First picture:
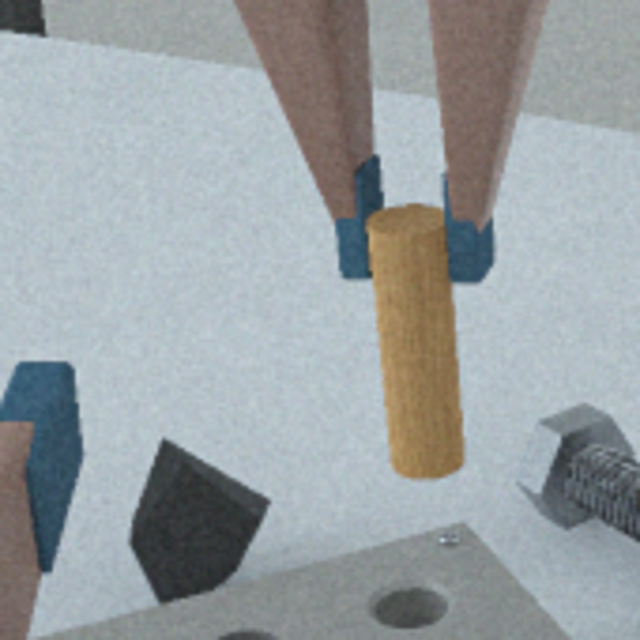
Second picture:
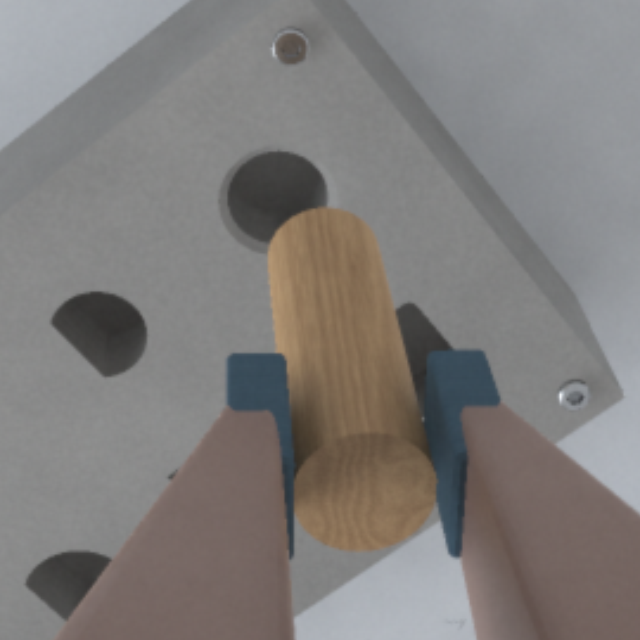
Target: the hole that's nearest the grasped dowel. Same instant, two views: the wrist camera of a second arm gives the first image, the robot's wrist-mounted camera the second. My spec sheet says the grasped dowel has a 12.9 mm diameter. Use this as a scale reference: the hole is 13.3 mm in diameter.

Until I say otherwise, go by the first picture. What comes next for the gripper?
Tilt the grasped dowel's back end 2.7° away from the viewer, pivoting on its tip. Shift the grasped dowel 5.4 mm to the left and 2.8 mm toward the viewer. Then push it straight in.
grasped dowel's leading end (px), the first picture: (427, 460)
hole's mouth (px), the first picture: (410, 603)
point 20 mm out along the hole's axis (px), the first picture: (400, 507)
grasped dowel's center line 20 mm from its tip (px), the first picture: (419, 356)
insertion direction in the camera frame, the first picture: [0.06, 0.92, 0.39]
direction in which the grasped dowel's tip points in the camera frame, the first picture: [0.05, 0.90, 0.43]
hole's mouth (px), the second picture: (278, 201)
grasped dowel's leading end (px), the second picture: (323, 258)
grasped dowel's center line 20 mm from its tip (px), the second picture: (339, 348)
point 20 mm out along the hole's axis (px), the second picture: (284, 266)
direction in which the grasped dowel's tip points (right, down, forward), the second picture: [-0.10, -0.48, 0.87]
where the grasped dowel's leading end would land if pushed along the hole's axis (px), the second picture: (310, 170)
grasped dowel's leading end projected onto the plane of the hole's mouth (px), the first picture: (439, 592)
